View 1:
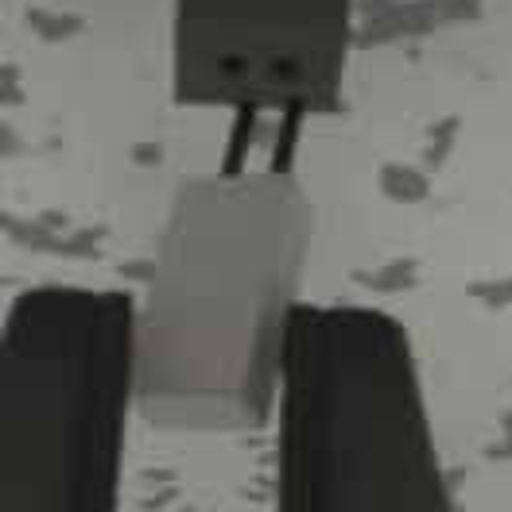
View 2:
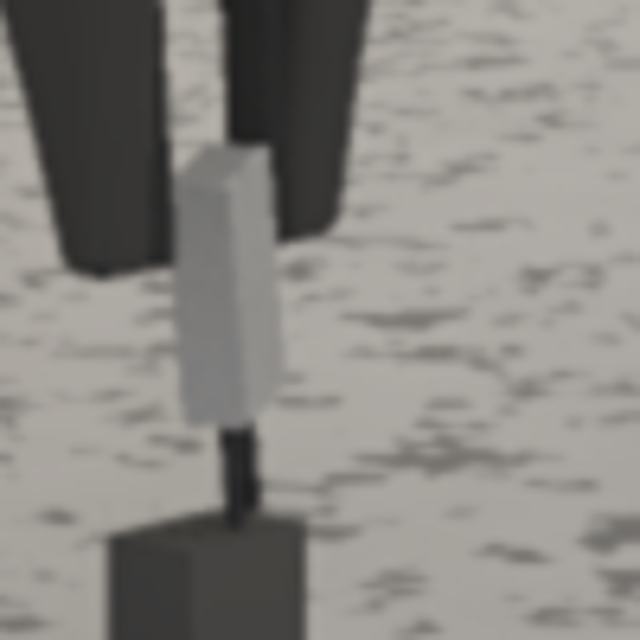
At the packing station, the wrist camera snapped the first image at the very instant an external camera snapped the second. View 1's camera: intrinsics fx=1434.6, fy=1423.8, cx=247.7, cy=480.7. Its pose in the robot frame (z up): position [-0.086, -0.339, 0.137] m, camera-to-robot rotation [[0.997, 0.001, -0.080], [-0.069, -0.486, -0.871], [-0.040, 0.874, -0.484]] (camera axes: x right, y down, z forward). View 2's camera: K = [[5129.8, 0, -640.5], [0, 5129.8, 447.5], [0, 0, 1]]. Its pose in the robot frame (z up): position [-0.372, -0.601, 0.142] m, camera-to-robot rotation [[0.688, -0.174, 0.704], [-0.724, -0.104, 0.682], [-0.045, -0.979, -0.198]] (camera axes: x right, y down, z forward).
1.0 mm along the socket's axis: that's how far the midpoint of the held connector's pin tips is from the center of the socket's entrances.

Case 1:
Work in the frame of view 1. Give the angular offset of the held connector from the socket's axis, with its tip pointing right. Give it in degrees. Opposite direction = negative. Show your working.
Tip at [272, 105]
20 mm back along its center line: [209, 349]
If it were straight, that would be at [261, 346]
The difference has a component of 52.3 px left
At about 16.23 px/mm, that's 52.3 / 16.23 = 3.2 mm
Its rear end leans asin(3.2 / 20) = 9° that way, so its tip points right
Final answer: 9

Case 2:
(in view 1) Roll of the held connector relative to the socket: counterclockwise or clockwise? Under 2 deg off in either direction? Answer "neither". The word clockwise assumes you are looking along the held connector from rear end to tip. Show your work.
Across its tip, its midline runs from [239, 107] to [305, 102]
Matched to the socket, that would run from [237, 98] to [306, 111]
So it's rolled about 23° counterclockwise
Final answer: Counterclockwise

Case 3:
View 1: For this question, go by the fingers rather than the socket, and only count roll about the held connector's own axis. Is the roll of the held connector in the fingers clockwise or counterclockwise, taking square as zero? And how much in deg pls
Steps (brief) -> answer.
Across its tip, its midline runs from [239, 107] to [305, 102]
Square in the fingers, that would run from [237, 98] to [306, 112]
So it's rolled about 23° counterclockwise
Final answer: Counterclockwise, 23 deg

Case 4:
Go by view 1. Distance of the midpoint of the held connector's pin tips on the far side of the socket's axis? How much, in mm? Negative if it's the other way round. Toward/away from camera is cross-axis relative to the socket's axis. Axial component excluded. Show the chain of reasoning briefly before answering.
View 1: tip at [272, 105], socket at [258, 67]
View 2: tip at [244, 516], socket at [205, 528]
Let g be the gap along the axis, d the offset away from view 1's camera, and s the offset to the right in view 1
s ≈ 1.0 mm
In view 1 it looks 2.4 mm out along the axis: 0.71 g + 0.71 d - 0.01 s = 2.4
In view 2 it looks 0.8 mm out along the axis: 0.98 g - 0.14 d + 0.17 s = 0.8
Solving: g = 1.0 mm, d = 2.4 mm
Final answer: 2.4

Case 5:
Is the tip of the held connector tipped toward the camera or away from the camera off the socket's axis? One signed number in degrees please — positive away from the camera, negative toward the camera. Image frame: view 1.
-3
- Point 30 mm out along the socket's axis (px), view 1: [239, 452]
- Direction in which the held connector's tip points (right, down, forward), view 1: [0.20, -0.88, 0.44]
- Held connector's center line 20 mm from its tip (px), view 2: [220, 232]
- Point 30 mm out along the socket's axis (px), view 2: [200, 82]
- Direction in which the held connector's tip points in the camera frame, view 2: [0.13, 0.93, 0.33]
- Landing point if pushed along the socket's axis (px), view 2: [244, 530]
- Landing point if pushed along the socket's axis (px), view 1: [272, 94]

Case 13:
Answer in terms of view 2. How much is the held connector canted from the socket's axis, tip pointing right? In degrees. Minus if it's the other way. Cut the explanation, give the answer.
4

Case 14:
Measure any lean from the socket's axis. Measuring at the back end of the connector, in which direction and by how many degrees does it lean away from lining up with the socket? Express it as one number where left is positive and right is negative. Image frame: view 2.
+4°
